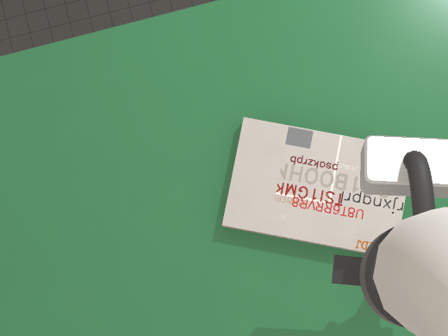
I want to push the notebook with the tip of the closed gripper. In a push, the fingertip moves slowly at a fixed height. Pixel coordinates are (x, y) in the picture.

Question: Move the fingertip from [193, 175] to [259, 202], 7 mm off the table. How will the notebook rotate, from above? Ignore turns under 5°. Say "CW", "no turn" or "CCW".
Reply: CCW

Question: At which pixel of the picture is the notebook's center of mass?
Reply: [318, 187]
